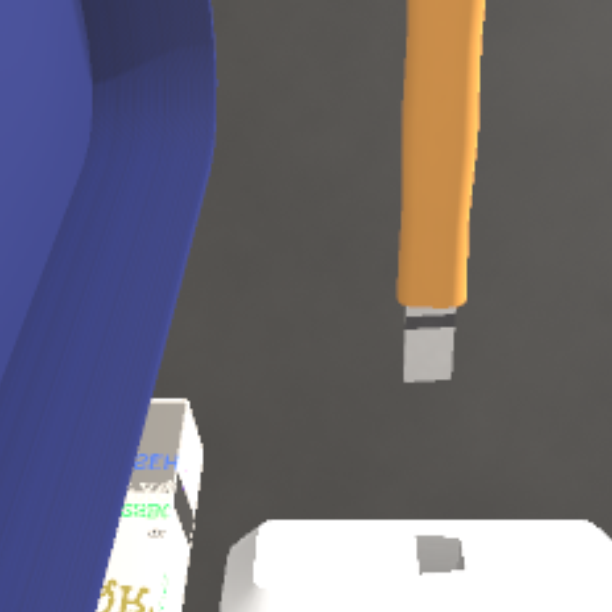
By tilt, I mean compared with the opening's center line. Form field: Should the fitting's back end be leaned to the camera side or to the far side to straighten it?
The back end should be leaned 4° to the far side.
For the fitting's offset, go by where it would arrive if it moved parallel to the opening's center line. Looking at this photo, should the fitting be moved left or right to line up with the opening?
It should be moved right.
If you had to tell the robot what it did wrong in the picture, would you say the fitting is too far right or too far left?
I'd say it's too far left.
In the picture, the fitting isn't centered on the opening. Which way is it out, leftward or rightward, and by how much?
Leftward, 1.6 mm
